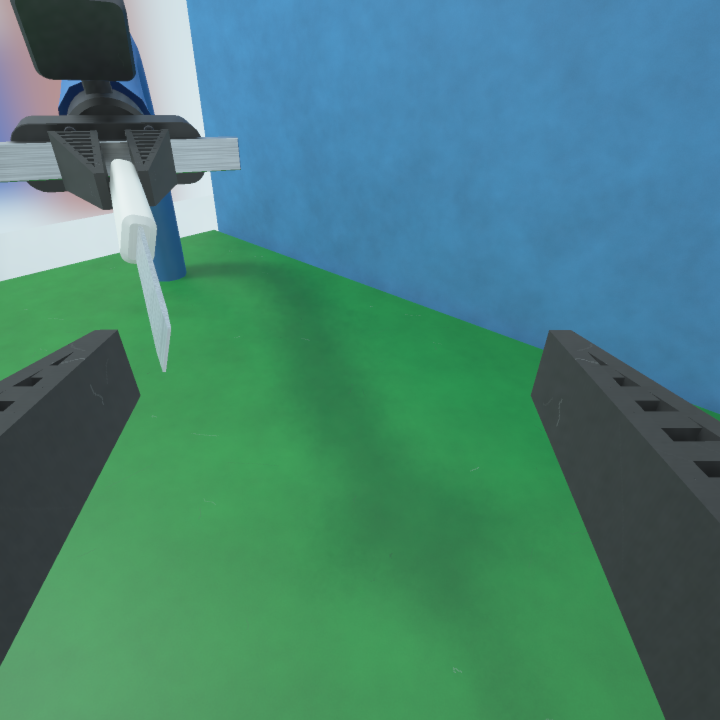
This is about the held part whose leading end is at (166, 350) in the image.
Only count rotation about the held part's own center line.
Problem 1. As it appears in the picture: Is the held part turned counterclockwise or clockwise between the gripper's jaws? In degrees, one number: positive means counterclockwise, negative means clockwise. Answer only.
-16
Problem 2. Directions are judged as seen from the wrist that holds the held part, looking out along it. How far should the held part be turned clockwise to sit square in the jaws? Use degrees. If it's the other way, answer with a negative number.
16
